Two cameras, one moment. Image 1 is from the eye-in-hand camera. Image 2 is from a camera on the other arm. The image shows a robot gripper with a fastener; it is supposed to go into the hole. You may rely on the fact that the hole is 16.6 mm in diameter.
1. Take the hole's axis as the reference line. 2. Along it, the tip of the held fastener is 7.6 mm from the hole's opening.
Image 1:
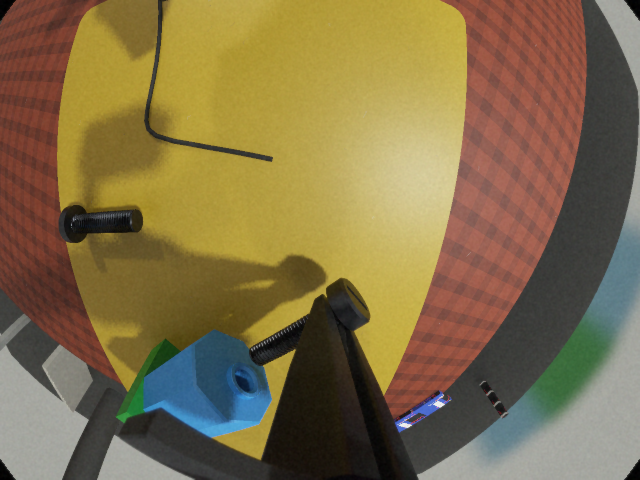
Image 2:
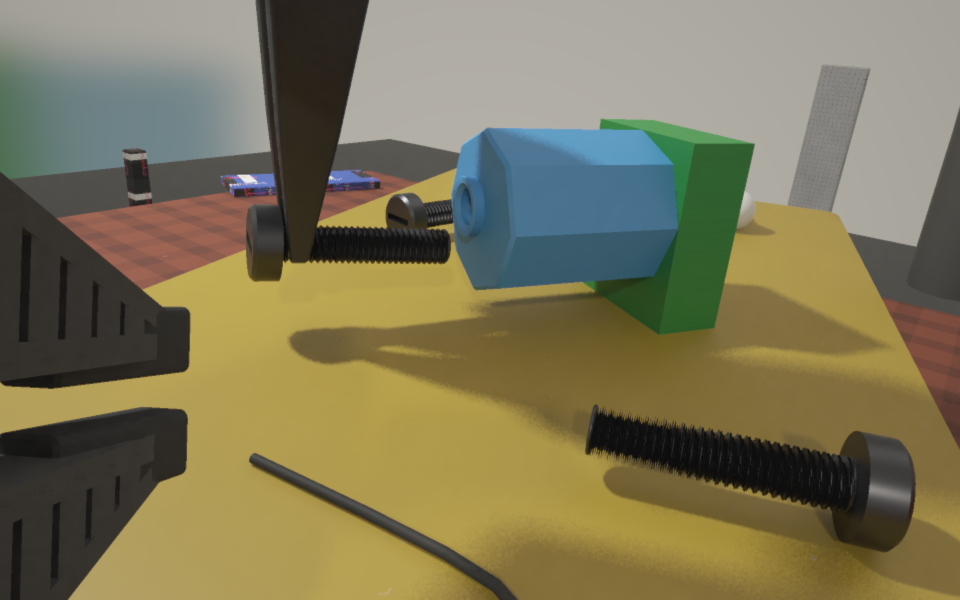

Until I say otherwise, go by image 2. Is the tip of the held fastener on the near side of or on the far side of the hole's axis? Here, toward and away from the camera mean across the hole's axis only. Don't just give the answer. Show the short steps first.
Image 2: tip at [444, 246], hole at [462, 206]
Image 1: tip at [256, 356], hole at [246, 379]
Let g be the gap along the axis, d the offset away from image 2's camera, and s the offset downward in image 2
s ≈ 17.1 mm
In image 2 it looks 8.6 mm out along the axis: 0.93 g + 0.36 d - 0.01 s = 8.6
In image 1 it looks -11.5 mm across the axis (down is positive): 0.56 d - 0.83 s = -11.5
Solving: g = 7.6 mm, d = 4.8 mm
Answer: far side
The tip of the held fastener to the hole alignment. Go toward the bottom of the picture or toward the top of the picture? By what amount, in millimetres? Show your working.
Tip at [444, 246], hole at [462, 206]
Gap along the axis ≈ 7.6 mm
Pushed straight in, it lands at [460, 245]
Its miss has a component of 38.9 px toward the bottom of the picture
Scale that way ≈ 2.27 px/mm
Offset = 38.9 / 2.27 = 17.1 mm
Answer: up, 17.1 mm
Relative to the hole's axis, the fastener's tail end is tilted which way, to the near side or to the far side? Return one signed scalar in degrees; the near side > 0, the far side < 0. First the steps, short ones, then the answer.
If it were straight, the fastener would be seen about 71° from end-on
It's seen about 68° from end-on
Its tail end leans 71 - 68 = 3° to the near side, so its tip points to the far side
Answer: +3
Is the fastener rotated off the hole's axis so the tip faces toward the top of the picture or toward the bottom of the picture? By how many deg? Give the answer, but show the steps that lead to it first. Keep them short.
Tip at [444, 246]
50 mm back along its center line: [331, 244]
If it were straight, that would be at [331, 252]
The difference has a component of 8.3 px toward the top of the picture
At about 2.43 px/mm, that's 8.3 / 2.43 = 3.4 mm
Its tail end leans asin(3.4 / 50) = 4° that way, so its tip points toward the bottom of the picture
Answer: down, 4 degrees
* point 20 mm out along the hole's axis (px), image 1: [268, 368]
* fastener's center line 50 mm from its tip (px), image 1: [312, 325]
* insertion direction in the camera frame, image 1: [-0.80, 0.59, 0.13]
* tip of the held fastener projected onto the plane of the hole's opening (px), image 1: [249, 360]
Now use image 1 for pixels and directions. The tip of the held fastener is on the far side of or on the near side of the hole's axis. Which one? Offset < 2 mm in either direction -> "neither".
far side
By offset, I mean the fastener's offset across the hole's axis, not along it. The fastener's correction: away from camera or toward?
Toward the camera.
